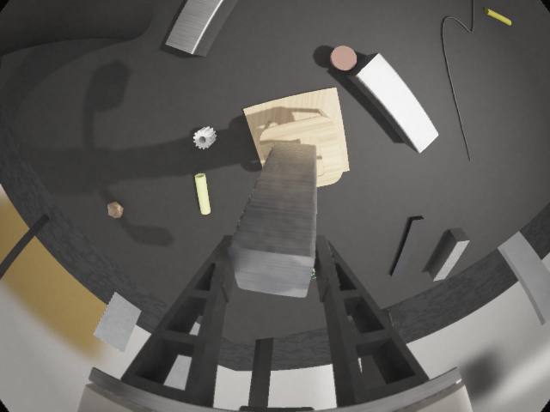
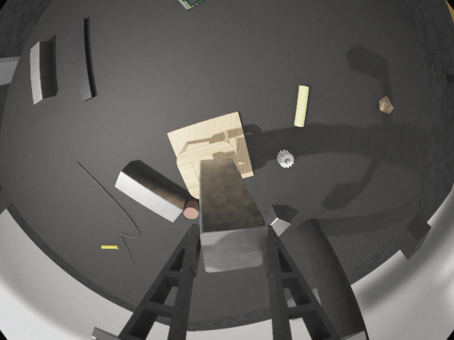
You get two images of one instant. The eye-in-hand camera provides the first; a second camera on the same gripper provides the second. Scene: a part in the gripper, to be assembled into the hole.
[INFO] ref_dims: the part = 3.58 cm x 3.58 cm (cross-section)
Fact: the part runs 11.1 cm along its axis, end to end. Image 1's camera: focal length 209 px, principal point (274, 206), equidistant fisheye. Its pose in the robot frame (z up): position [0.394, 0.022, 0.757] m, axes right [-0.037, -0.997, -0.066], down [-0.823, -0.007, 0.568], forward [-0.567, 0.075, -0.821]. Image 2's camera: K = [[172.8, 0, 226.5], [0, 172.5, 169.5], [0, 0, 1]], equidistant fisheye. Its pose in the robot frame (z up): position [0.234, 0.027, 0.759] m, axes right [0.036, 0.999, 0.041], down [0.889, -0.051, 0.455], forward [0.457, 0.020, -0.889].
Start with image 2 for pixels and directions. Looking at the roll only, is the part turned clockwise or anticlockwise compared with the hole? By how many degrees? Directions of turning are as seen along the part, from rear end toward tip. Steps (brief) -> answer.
Across its tip, its midline runs from (200, 175) to (232, 173)
Matched to the hole, that would run from (201, 179) to (232, 169)
So it's rolled about 15° clockwise
=> Clockwise, 15°
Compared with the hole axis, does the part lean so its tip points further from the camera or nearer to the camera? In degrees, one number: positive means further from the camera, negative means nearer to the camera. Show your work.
Tip at (216, 174)
50 mm back along its center line: (222, 197)
If it were straight, that would be at (216, 202)
The difference has a component of 4.1 px nearer to the camera
At about 0.93 px/mm, that's 4.1 / 0.93 = 4.4 mm
Its rear end leans asin(4.4 / 50) = 5° that way, so its tip points further from the camera
=> +5
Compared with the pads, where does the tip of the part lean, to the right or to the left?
Left
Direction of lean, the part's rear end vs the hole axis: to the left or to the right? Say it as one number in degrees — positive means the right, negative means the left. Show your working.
Tip at (216, 174)
50 mm back along its center line: (222, 197)
If it were straight, that would be at (216, 202)
The difference has a component of 5.5 px to the right
At about 1.17 px/mm, that's 5.5 / 1.17 = 4.7 mm
Its rear end leans asin(4.7 / 50) = 5° that way, so its tip points to the left
=> +5
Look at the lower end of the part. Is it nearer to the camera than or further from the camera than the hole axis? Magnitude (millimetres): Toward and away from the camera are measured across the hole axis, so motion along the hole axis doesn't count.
Further, 0.3 mm
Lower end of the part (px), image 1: (294, 162)
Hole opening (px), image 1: (300, 160)
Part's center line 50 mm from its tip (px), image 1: (287, 197)
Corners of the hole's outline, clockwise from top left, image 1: (272, 144), (317, 134), (325, 175), (284, 183)
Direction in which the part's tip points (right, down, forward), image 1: [0.17, -0.63, 0.76]
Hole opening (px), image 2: (212, 170)
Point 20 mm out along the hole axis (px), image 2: (211, 179)
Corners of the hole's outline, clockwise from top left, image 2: (190, 160), (223, 150), (232, 180), (201, 188)
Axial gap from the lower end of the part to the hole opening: 8.0 mm
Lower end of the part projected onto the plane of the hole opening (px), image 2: (216, 170)
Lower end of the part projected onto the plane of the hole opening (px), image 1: (294, 159)
